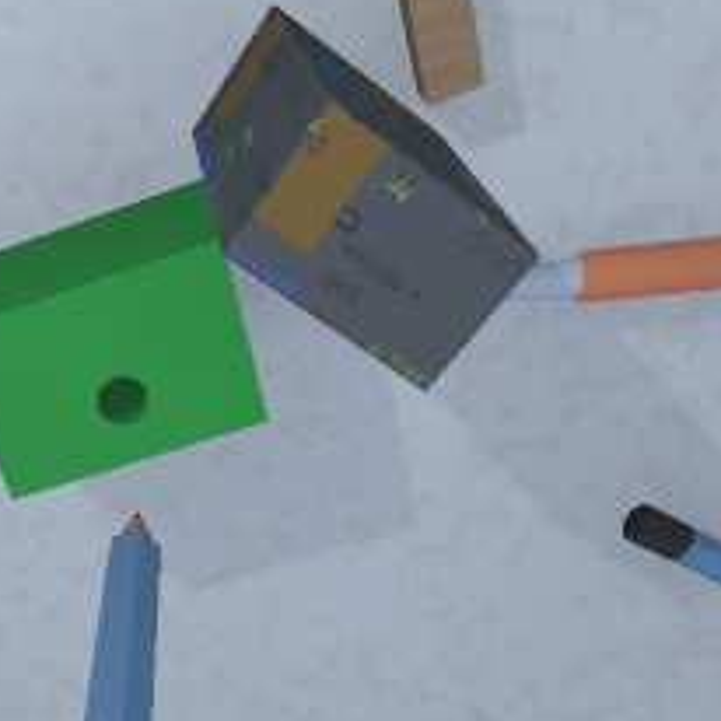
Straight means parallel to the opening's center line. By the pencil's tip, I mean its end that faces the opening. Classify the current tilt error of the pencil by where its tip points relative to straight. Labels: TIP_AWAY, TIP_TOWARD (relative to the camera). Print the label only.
TIP_AWAY

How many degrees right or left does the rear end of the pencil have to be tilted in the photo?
4° right.

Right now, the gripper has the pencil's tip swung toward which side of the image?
Right

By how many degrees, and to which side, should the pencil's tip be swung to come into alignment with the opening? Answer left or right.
4 degrees, left

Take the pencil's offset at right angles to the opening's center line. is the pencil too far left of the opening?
no

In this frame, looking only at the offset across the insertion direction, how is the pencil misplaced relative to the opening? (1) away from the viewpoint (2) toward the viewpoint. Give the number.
1

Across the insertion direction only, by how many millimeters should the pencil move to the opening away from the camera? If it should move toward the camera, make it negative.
-3.9 mm
